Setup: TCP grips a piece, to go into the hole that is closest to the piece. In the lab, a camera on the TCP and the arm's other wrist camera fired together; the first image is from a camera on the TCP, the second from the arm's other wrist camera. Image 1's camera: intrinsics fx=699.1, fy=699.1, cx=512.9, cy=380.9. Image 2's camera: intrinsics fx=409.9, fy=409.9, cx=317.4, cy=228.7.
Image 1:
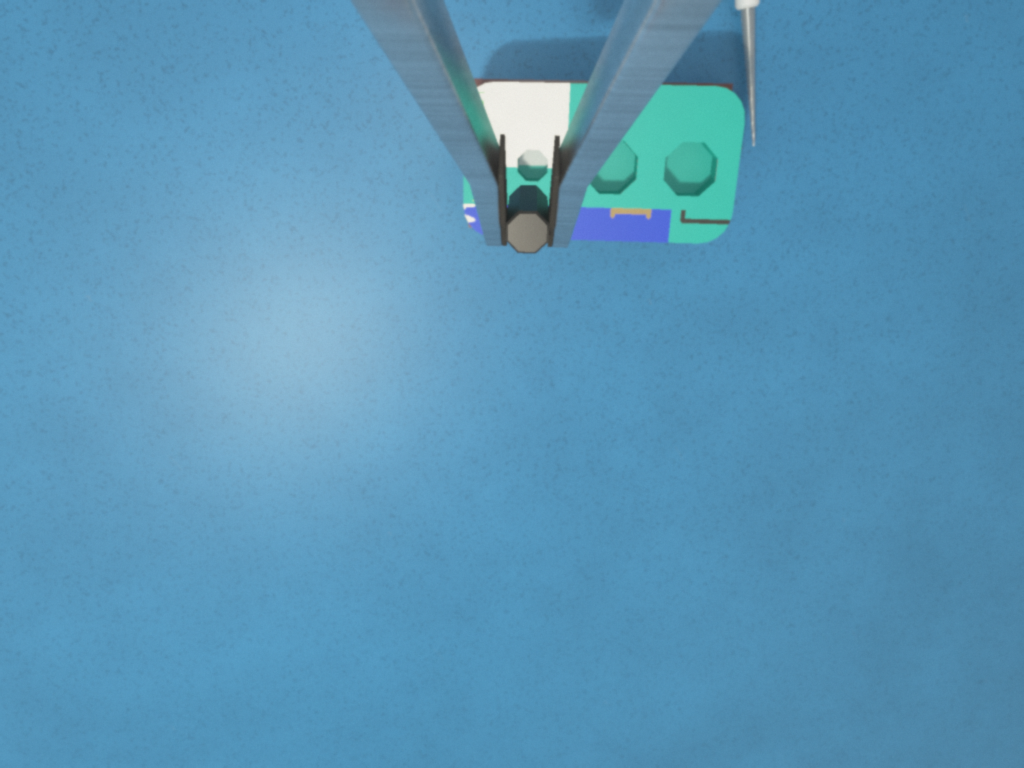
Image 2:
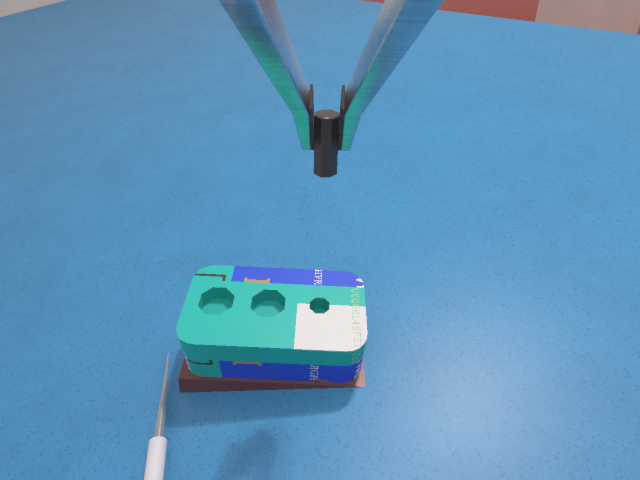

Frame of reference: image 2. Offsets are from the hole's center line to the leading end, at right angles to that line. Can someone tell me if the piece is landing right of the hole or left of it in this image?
It's landing left of it.
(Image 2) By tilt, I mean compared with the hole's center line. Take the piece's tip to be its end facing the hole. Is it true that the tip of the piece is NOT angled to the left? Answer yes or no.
yes
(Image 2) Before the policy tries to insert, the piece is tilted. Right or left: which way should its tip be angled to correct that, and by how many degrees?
Left, 1.7 degrees
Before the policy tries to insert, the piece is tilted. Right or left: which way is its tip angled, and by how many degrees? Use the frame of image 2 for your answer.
Right, 1.7 degrees
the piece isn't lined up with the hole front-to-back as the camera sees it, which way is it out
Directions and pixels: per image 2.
back, away from the camera
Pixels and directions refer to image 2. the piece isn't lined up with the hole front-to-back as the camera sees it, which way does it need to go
forward, toward the camera
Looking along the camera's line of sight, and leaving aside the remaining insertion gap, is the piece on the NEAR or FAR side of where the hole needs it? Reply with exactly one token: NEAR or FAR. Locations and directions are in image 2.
FAR
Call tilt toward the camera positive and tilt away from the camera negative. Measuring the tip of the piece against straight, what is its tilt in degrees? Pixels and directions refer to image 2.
+6.8°
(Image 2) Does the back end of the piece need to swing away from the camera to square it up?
No
